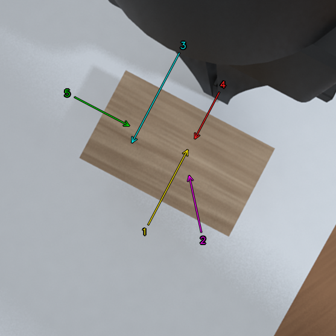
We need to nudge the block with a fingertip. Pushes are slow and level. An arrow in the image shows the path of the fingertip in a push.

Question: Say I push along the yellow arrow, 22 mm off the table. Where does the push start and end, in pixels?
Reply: From [148, 224] to [187, 150]

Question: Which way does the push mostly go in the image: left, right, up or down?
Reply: up

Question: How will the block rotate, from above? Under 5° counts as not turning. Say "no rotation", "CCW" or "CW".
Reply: no rotation
